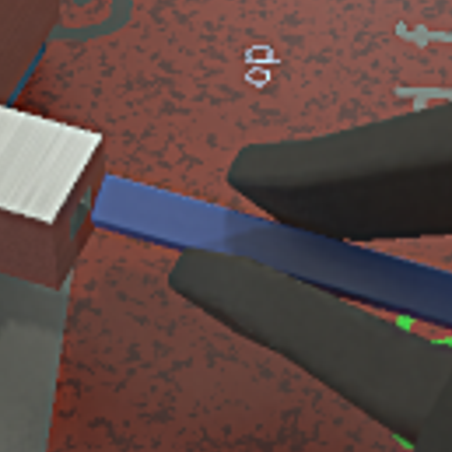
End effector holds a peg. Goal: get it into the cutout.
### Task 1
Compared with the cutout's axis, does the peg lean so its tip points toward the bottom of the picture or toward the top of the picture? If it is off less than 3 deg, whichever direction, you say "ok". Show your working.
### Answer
Tip at (99, 200)
50 mm back along its center line: (408, 288)
If it were straight, that would be at (405, 290)
The difference has a component of 2.9 px toward the top of the picture
At about 6.7 px/mm, that's 2.9 / 6.7 = 0.4 mm
Its back end leans asin(0.4 / 50) = 0° that way
Final answer: ok
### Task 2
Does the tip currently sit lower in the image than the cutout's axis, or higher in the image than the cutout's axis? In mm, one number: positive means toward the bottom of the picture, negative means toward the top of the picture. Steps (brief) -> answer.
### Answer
Tip at (99, 200), cutout at (80, 213)
Gap along the axis ≈ 2.5 mm
Pushed straight in, it lands at (85, 195)
Its miss has a component of 18.4 px toward the top of the picture
Scale that way ≈ 6.48 px/mm
Offset = 18.4 / 6.48 = 2.8 mm
Final answer: -2.8
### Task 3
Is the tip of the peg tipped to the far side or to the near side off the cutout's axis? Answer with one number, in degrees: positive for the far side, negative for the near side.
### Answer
-2
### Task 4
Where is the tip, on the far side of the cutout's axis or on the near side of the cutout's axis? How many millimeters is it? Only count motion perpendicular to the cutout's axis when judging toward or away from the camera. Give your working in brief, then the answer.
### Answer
Tip at (99, 200), cutout at (80, 213)
Gap along the axis ≈ 2.5 mm
Pushed straight in, it lands at (85, 195)
Its miss has a component of 0.3 px to the near side
Scale that way ≈ 2.05 px/mm
Offset = 0.3 / 2.05 = 0.1 mm
Final answer: Near side, 0.1 mm
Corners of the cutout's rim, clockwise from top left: (90, 184), (92, 206), (71, 242), (68, 221)
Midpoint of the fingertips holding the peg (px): (245, 241)
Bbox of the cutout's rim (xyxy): [68, 184, 92, 242]
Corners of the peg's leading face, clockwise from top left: (105, 172), (110, 182), (94, 228), (88, 218)
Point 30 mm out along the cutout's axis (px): (260, 267)
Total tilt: 2 deg
